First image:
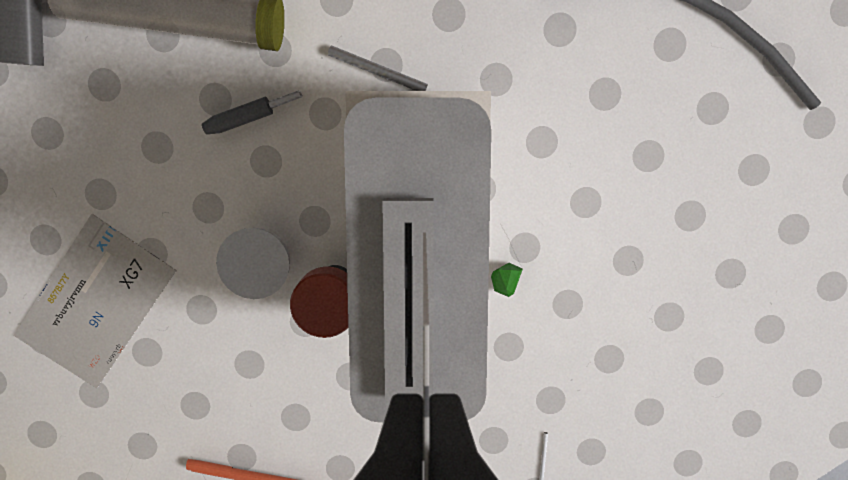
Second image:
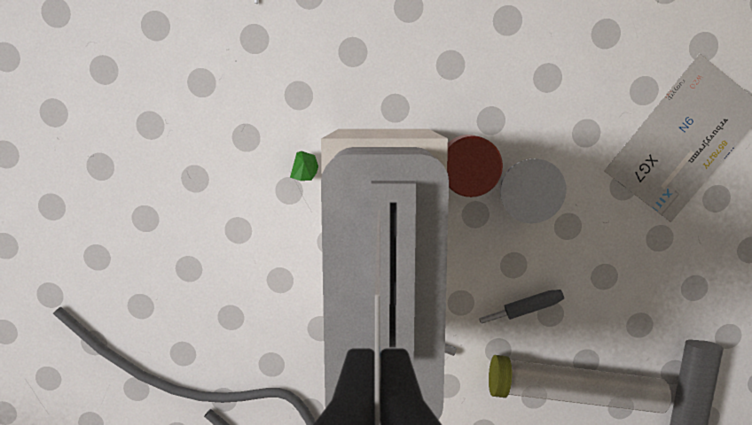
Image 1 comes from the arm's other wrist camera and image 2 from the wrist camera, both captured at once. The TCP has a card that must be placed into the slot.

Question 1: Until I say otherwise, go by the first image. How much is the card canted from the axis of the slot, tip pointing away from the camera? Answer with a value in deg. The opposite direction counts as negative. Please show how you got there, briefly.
Tip at [424, 318]
50 mm back along its center line: [425, 386]
If it were straight, that would be at [425, 386]
The difference has a component of 0.0 px towards the camera
At about 4.1 px/mm, that's 0.0 / 4.1 = 0.0 mm
Its rear end leans asin(0.0 / 50) = 0° that way
Final answer: 0
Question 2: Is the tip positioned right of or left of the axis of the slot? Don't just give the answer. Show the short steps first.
Tip at [424, 318], slot at [408, 306]
Gap along the axis ≈ 11.7 mm
Pushed straight in, it lands at [424, 307]
Its miss has a component of 15.8 px right
Scale that way ≈ 3.07 px/mm
Offset = 15.8 / 3.07 = 5.1 mm
Final answer: Right
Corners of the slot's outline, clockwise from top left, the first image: [404, 222], [412, 222], [412, 386], [405, 386]
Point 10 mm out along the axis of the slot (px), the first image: [407, 316]
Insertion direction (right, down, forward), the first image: [-0.01, -0.19, 0.98]
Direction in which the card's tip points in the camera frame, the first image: [-0.01, -0.19, 0.98]
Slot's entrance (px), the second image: [392, 276]
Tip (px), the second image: [378, 286]
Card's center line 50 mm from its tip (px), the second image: [378, 348]
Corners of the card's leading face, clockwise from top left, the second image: [377, 213], [380, 214], [380, 355], [377, 355]
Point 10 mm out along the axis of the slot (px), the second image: [393, 285]
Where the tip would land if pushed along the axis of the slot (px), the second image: [379, 276]
